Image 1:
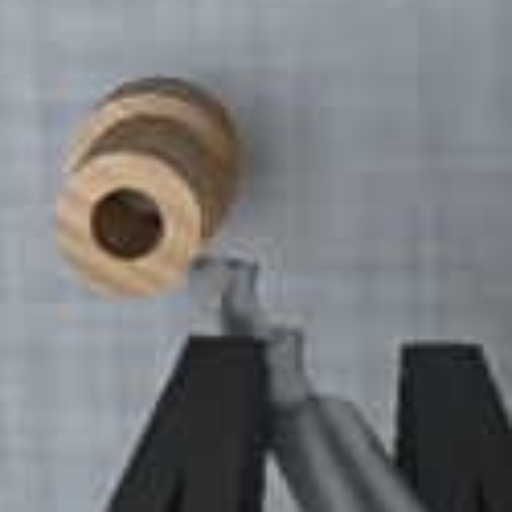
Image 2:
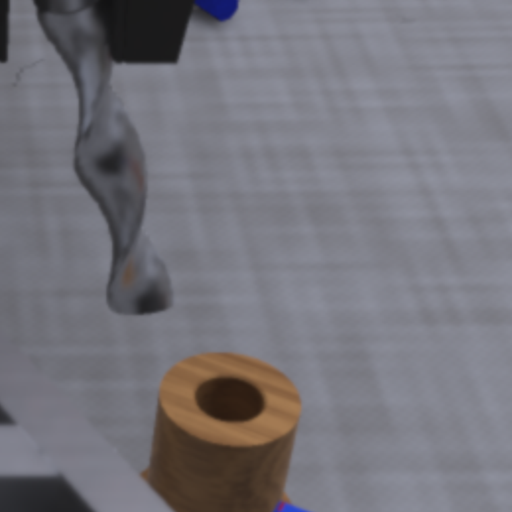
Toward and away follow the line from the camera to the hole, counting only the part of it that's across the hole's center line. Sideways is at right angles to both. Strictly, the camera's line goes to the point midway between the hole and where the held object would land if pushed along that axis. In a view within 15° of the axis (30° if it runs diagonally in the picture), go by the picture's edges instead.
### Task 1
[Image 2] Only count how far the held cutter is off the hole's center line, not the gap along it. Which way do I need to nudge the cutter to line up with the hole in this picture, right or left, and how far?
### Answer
Right, 10 mm
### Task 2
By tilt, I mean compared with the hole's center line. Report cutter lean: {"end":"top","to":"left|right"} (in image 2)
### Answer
{"end":"top","to":"left"}
